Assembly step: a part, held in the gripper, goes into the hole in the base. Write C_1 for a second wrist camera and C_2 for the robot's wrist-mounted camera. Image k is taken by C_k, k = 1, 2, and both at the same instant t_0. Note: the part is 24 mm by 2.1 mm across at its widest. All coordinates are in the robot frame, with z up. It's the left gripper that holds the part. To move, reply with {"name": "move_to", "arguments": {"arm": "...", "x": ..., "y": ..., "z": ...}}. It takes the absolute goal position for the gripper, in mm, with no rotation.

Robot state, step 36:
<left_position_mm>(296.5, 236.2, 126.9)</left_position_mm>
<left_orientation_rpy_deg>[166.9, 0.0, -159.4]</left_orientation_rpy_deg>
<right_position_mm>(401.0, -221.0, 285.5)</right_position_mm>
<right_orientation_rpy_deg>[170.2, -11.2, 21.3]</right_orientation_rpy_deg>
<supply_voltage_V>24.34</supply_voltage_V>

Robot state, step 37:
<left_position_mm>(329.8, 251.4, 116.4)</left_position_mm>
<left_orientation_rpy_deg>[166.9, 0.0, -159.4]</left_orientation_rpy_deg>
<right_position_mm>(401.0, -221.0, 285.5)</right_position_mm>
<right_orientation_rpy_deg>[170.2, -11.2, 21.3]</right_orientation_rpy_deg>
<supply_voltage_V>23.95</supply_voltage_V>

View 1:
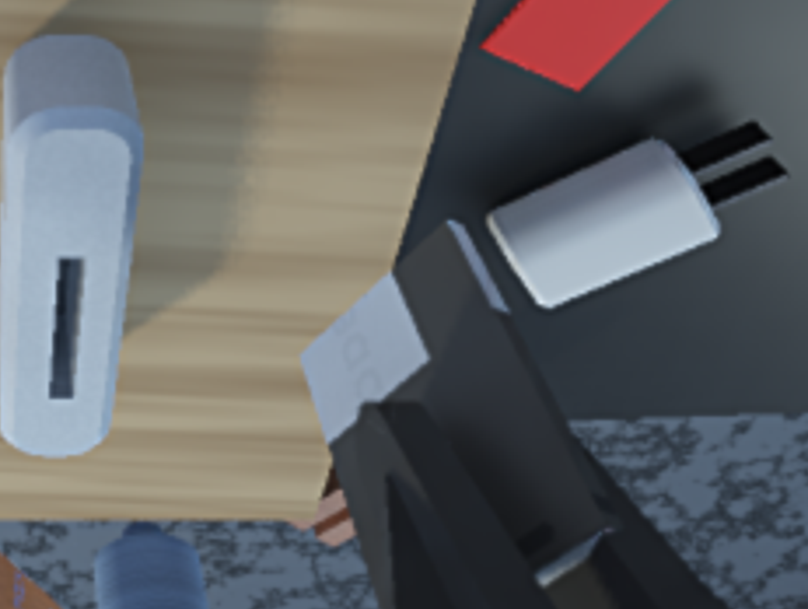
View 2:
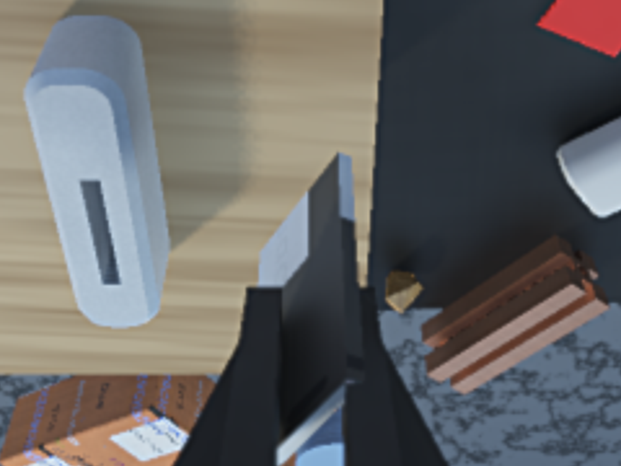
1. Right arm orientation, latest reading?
[170.2, -11.2, 21.3]

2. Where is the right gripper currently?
(401.0, -221.0, 285.5)

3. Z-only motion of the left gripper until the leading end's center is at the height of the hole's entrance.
{"name": "move_to", "arguments": {"arm": "left", "x": 329.8, "y": 251.4, "z": 111.6}}

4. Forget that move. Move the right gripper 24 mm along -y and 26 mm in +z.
{"name": "move_to", "arguments": {"arm": "right", "x": 401.0, "y": -245.0, "z": 311.5}}

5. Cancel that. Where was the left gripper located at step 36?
(296.5, 236.2, 126.9)
